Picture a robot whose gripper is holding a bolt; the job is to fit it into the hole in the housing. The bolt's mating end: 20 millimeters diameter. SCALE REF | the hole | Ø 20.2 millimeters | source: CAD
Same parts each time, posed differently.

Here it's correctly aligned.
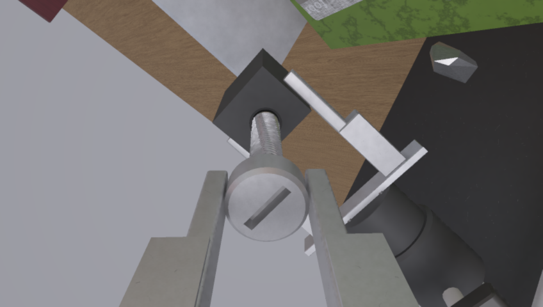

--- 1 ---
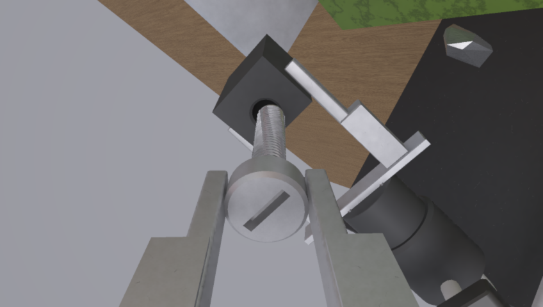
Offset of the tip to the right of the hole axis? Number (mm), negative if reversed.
4.1

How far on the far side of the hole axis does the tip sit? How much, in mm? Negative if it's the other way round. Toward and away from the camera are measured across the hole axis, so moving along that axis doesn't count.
1.3

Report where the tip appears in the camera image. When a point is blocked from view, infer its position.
(271, 116)

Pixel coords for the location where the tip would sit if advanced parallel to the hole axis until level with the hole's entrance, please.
(271, 115)

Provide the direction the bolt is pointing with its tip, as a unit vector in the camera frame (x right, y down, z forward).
[0.02, -0.43, 0.90]

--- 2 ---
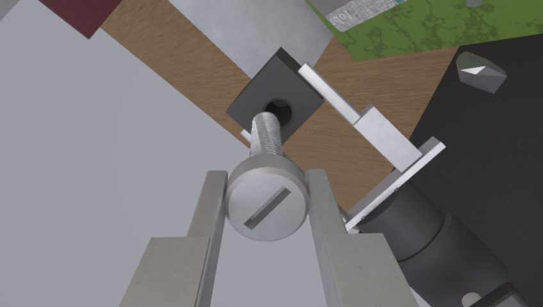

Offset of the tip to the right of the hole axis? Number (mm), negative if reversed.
-9.0

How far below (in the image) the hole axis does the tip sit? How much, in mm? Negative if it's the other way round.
6.9

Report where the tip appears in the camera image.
(265, 124)

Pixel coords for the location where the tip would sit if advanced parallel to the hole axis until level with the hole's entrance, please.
(266, 122)

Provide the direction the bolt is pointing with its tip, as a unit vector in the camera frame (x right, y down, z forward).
[-0.02, -0.38, 0.92]

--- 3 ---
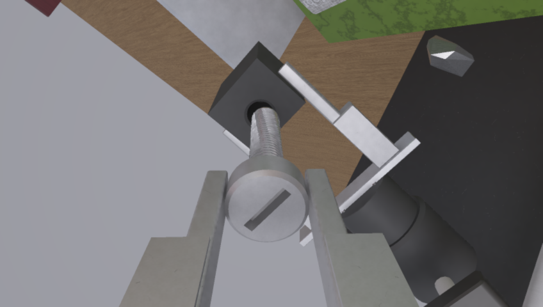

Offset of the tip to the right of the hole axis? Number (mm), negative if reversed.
3.7

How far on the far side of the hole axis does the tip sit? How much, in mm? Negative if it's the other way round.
1.0

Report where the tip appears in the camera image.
(265, 119)

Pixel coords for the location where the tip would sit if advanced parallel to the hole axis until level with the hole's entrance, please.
(265, 116)

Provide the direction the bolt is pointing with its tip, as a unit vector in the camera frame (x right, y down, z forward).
[-0.02, -0.42, 0.91]

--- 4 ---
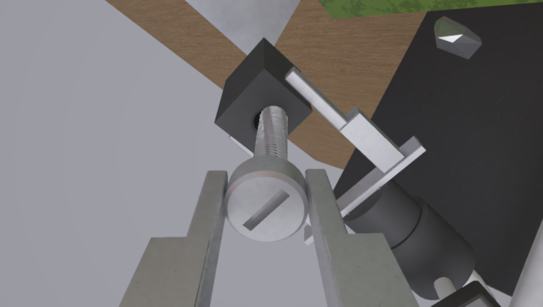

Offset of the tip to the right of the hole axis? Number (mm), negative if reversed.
5.1

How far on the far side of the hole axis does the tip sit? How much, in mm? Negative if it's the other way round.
-6.2

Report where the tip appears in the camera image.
(273, 117)

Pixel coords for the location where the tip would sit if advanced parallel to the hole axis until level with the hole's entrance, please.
(273, 115)

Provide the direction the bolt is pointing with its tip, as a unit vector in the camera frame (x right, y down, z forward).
[0.03, -0.43, 0.90]
